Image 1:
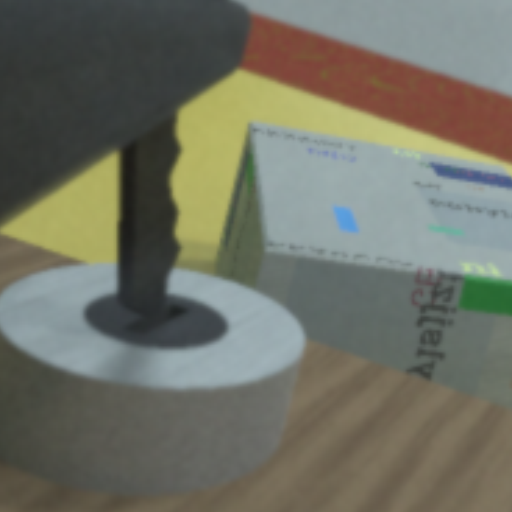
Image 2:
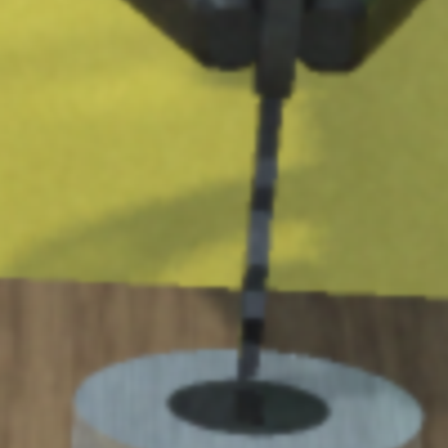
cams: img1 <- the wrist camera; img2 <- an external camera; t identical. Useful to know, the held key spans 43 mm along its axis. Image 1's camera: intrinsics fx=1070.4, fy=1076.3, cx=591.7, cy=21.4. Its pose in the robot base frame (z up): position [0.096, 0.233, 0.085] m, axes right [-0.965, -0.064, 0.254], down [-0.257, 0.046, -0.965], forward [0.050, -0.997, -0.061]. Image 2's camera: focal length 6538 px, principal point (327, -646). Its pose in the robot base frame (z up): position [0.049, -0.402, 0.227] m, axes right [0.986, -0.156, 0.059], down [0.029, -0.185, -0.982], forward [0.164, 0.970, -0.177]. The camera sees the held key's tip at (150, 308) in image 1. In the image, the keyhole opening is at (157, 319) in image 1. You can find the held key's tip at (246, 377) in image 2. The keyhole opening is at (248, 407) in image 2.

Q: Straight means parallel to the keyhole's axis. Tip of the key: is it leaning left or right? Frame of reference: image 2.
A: Left.

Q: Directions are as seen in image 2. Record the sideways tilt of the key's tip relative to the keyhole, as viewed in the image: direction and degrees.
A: Left, 2°

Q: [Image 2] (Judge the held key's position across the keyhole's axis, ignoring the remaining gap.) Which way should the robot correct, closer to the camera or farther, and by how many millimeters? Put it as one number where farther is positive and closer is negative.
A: -2 mm

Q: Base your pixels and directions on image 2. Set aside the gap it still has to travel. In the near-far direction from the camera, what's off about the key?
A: It's too far from the camera.

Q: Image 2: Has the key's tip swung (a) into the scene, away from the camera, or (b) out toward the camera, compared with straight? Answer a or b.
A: b

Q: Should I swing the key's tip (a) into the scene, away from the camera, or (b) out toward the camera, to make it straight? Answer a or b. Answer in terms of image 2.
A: a
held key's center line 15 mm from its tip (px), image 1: (153, 175)
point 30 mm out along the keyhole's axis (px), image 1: (225, 36)
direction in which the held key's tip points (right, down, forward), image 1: [-0.15, 0.94, 0.32]
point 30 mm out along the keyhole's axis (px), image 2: (268, 71)
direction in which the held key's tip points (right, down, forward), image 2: [-0.09, 0.99, -0.10]
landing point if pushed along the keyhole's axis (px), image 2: (245, 398)
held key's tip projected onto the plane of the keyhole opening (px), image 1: (146, 326)

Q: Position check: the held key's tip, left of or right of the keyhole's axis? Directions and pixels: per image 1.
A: left

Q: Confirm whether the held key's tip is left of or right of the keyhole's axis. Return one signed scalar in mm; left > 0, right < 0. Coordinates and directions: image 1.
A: 1

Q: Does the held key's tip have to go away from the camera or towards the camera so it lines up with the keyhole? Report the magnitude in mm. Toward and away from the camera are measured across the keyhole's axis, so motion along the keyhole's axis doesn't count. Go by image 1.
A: away, 2 mm
